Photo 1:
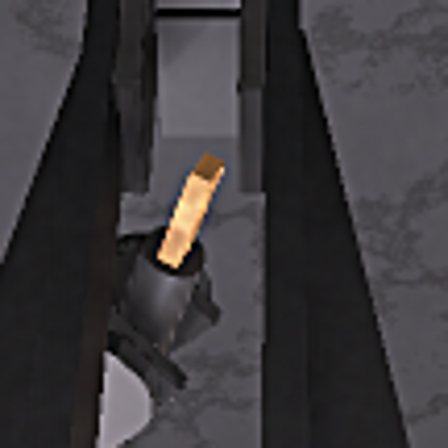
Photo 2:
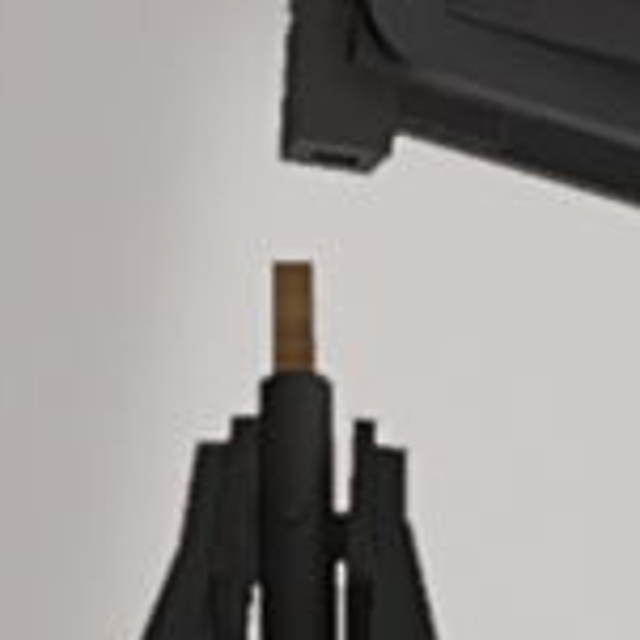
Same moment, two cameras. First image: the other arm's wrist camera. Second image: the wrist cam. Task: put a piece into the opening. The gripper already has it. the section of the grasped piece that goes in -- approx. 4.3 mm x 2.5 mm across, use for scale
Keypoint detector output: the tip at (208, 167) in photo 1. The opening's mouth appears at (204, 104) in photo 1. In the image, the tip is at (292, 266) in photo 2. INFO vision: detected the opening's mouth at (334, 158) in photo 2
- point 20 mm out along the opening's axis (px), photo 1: (208, 248)
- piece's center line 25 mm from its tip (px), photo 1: (146, 321)
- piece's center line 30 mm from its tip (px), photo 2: (298, 551)
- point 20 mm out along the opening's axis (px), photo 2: (322, 356)
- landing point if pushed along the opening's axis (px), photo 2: (300, 152)
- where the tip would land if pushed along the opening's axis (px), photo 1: (206, 82)

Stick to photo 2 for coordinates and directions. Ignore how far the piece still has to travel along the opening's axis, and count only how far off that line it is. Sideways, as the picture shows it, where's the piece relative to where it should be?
Too far left

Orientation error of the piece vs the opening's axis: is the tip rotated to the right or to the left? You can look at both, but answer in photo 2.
left

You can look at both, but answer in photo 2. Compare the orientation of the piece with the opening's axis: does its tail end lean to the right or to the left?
right

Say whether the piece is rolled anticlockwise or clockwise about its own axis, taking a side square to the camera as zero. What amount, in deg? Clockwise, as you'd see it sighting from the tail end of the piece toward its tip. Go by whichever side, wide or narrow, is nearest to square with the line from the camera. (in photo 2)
Hard to tell from this view: probably between 19.0 deg clockwise and 27.0 deg anticlockwise. A closer look or another angle would help.

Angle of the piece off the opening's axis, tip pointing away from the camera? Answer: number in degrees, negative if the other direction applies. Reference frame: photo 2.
17.5

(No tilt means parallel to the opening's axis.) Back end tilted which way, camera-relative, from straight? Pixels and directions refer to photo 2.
Toward the camera.

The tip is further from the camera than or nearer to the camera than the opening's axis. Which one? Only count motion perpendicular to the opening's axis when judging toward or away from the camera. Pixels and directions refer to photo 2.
nearer

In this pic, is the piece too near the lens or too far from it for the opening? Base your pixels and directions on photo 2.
Too near

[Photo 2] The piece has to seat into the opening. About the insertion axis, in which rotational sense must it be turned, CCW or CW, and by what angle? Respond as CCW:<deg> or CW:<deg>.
CW:19.6

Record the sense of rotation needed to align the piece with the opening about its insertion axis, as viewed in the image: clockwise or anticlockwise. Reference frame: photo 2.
clockwise

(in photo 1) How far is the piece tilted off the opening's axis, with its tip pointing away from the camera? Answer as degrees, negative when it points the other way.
-1.5
